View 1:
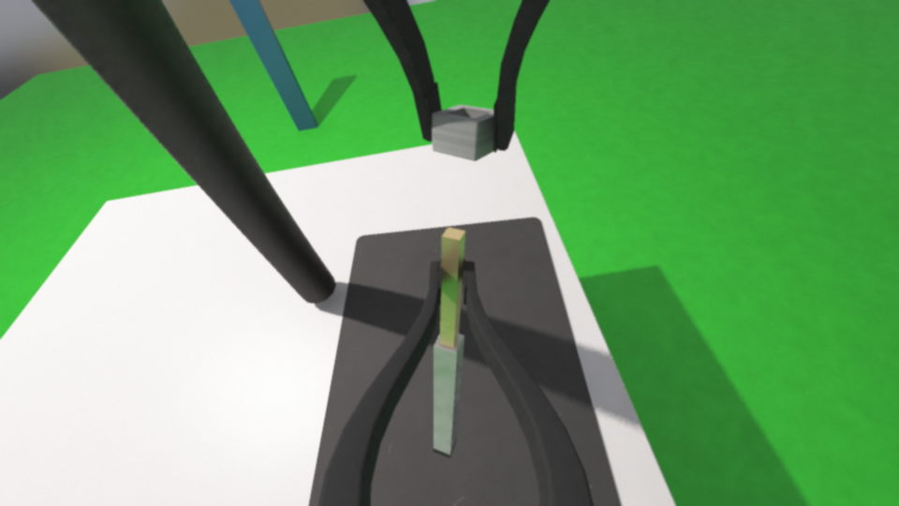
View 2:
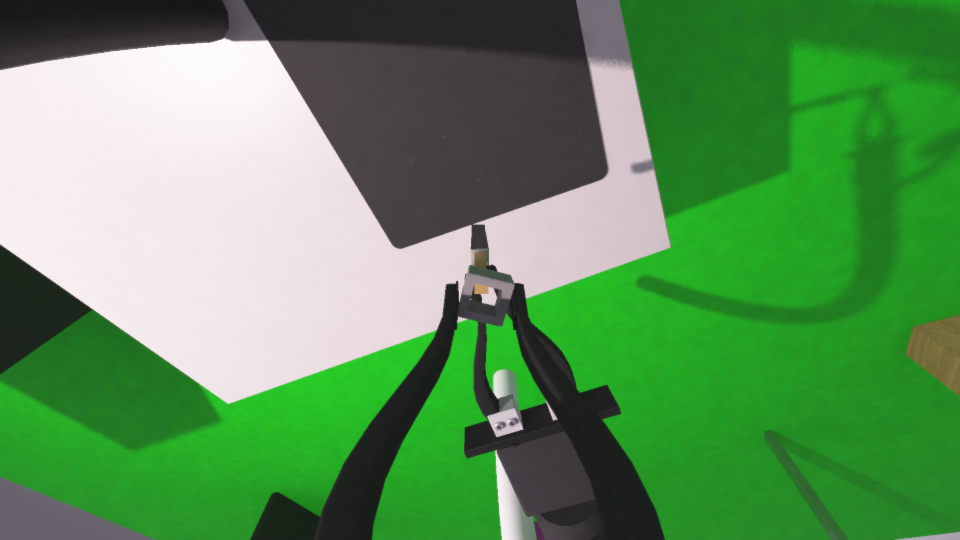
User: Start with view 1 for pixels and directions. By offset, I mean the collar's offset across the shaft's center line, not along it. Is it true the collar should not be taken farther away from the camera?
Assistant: Yes
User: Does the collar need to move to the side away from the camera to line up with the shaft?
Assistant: No
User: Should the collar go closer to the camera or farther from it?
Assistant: Closer
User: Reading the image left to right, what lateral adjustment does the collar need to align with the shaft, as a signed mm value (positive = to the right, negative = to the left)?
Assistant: -3.2 mm
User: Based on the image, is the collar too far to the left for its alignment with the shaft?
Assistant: No
